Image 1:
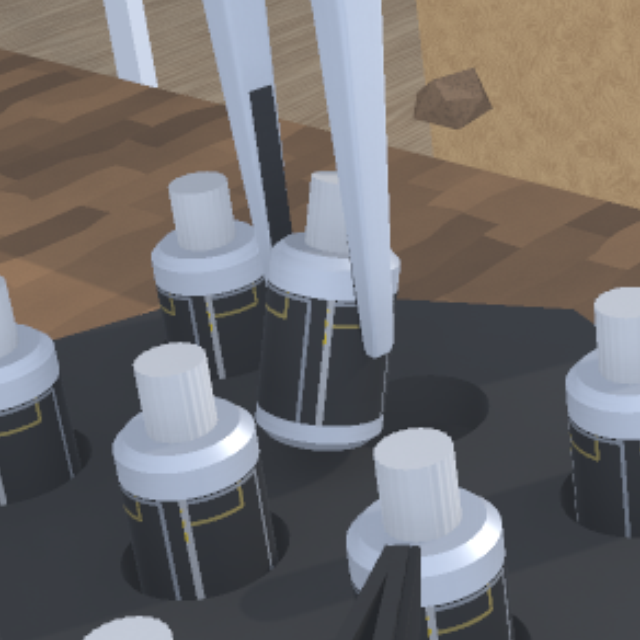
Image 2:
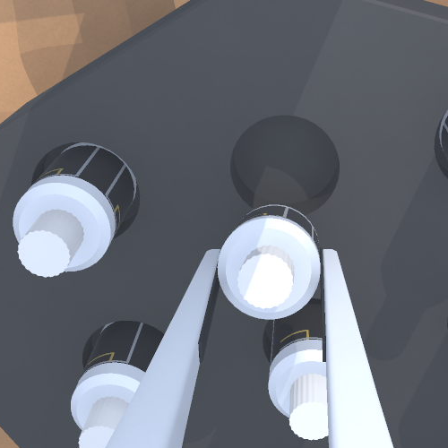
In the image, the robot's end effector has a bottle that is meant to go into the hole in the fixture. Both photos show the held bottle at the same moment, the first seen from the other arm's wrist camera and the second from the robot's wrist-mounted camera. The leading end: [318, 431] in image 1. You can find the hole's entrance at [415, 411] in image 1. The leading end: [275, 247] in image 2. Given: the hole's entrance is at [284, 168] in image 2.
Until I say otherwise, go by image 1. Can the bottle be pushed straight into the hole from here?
Not yet. Swing the bottle's back end 13.3 deg left and 9.7 deg towards the camera, pivoting on its leading end. Shift the bottle 18 mm right and 9 mm away from the camera. Then push it straight in.
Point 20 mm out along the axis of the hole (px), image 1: [403, 316]
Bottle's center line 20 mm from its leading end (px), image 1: [329, 325]
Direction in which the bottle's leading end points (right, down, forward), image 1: [-0.13, 0.97, 0.22]
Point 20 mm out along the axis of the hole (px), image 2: [282, 197]
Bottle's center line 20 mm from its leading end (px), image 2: [271, 259]
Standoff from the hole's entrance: 4 mm
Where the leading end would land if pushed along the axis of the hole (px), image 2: [276, 240]
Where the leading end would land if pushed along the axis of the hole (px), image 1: [321, 452]
